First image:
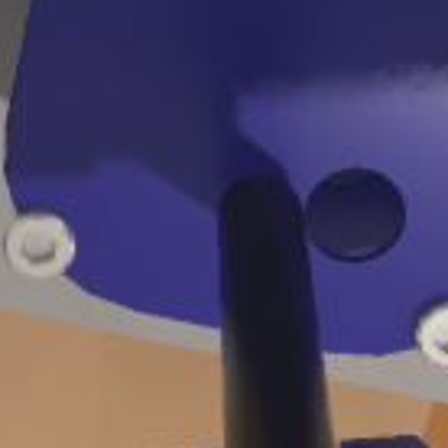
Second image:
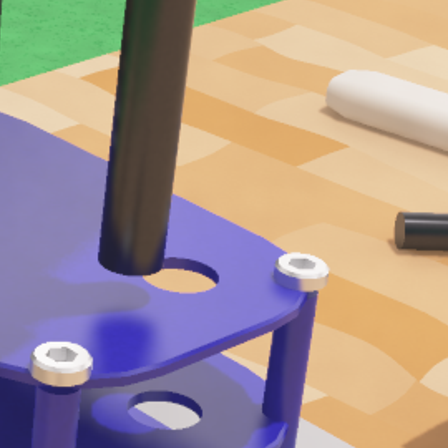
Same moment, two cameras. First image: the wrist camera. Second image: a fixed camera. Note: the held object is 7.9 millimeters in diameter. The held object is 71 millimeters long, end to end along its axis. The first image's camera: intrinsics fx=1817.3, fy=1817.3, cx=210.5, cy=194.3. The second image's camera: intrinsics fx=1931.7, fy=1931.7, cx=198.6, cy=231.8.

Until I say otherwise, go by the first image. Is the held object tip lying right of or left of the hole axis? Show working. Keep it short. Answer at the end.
Tip at (259, 214), hole at (354, 215)
Gap along the axis ≈ 4.5 mm
Pushed straight in, it lands at (258, 196)
Its miss has a component of 92.7 px left
Scale that way ≈ 10.58 px/mm
Offset = 92.7 / 10.58 = 8.8 mm
Answer: left
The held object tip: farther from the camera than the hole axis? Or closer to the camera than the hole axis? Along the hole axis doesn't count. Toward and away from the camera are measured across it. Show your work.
The first image: tip at (259, 214), hole at (354, 215)
The second image: tip at (130, 261), hole at (180, 274)
Let g be the gap along the axis, d the offset away from the first image's camera, and s the offset to the right in the first image
s ≈ -8.8 mm
In the first image it looks -1.9 mm out along the axis: 0.38 g + 0.92 d + 0.06 s = -1.9
In the second image it looks 0.9 mm out along the axis: 0.9 g - 0.15 d + 0.41 s = 0.9
Solving: g = 4.5 mm, d = -3.3 mm
Answer: closer
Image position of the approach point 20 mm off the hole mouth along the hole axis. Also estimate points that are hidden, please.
(373, 304)
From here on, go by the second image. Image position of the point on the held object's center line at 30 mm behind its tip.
(158, 22)
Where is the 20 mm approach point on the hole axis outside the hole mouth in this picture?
(197, 124)
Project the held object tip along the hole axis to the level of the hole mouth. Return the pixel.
(127, 295)
